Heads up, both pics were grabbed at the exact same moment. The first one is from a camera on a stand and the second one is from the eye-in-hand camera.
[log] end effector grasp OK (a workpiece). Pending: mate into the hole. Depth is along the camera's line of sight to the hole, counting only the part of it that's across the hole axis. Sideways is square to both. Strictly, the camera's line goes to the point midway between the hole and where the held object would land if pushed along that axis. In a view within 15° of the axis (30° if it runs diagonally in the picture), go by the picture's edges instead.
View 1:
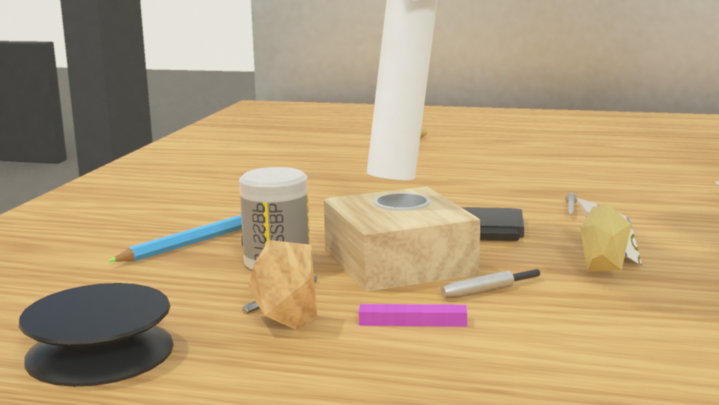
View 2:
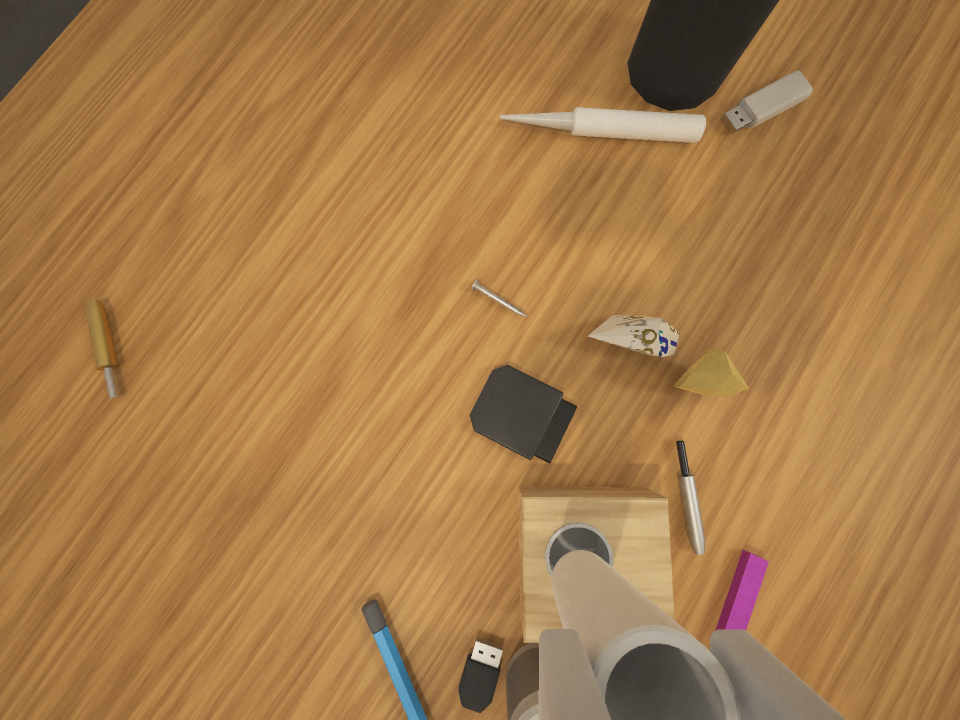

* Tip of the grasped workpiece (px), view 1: [390, 175]
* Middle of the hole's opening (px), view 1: [401, 200]
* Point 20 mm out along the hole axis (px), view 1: [401, 164]
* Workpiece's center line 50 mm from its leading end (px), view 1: [402, 82]
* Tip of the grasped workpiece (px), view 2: [582, 584]
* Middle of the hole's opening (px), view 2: [579, 558]
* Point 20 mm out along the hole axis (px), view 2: [589, 574]
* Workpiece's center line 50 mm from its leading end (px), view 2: [605, 618]
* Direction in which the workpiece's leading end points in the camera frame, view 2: [0.10, 0.29, 0.95]
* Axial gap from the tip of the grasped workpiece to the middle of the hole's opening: 14.2 mm
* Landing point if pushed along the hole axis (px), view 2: [576, 571]
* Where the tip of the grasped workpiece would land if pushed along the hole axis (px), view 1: [391, 200]
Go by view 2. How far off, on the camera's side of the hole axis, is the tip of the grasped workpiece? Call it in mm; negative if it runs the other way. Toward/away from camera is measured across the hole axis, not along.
-4.2
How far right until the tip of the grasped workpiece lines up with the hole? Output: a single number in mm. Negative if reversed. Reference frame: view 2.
4.1
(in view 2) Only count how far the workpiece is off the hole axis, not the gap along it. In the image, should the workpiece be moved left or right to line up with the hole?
Right
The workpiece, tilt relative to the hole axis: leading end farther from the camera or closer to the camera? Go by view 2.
Farther
